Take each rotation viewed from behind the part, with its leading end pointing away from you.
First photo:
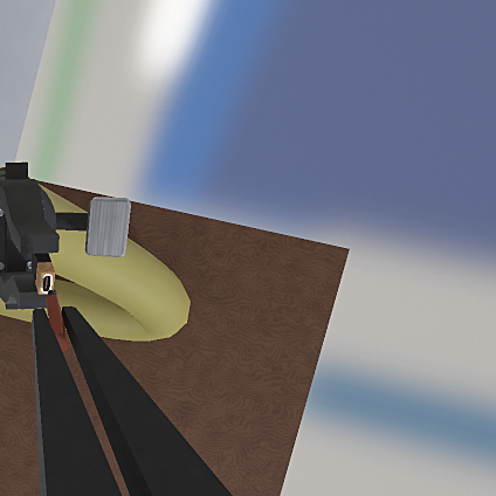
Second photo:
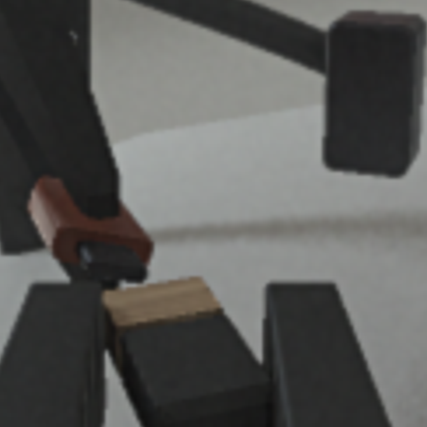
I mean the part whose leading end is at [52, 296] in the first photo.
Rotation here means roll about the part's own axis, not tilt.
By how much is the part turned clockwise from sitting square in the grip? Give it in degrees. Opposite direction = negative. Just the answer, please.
-19
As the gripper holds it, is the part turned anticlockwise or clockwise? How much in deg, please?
anticlockwise, 19°
